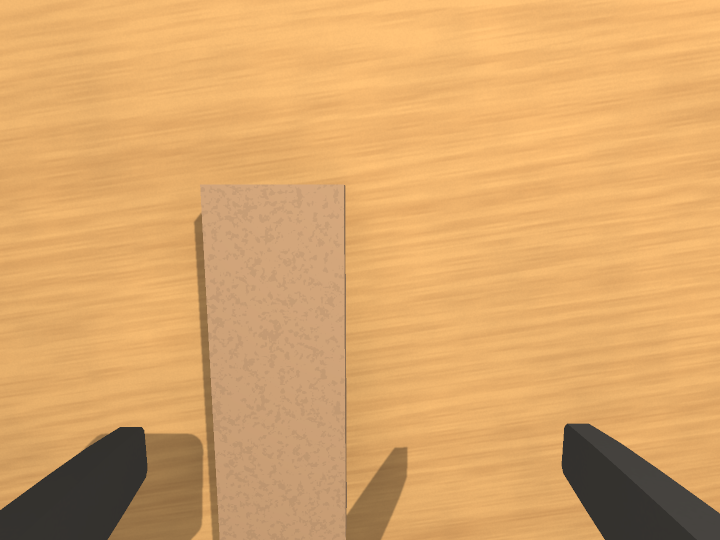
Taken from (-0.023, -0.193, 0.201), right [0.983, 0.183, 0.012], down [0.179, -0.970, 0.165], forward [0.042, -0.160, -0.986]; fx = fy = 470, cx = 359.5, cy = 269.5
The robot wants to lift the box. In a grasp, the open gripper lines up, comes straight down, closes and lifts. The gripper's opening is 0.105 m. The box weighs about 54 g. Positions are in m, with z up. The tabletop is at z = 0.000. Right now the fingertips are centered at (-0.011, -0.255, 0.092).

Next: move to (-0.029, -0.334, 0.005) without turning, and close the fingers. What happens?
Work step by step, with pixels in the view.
Open fingertips: (169, 495) and (398, 492)
Their height above the table: 0.005 m
Way in: clear.
The fingers overlap it by 0.023 m from their tips.
Width at the pads: 0.051 m
Once gripped, the pads press on it head-on.
Weight: about 54 g
Center of mass: (283, 365), 0.065 m horizontally from the middle of where it's gripped
The pads can hold that.
Answer: It's held firmly, and lifts cleanly.

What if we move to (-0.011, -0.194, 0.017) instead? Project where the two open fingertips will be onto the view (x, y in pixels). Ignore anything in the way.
(248, 200) and (518, 200)

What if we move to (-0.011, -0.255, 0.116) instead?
(94, 514) and (614, 508)

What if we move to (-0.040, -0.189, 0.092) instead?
(48, 159) and (513, 158)

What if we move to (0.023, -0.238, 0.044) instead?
(310, 346) and (609, 344)

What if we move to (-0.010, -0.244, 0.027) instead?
(226, 331) and (499, 329)

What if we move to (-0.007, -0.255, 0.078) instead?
(181, 425) and (554, 421)
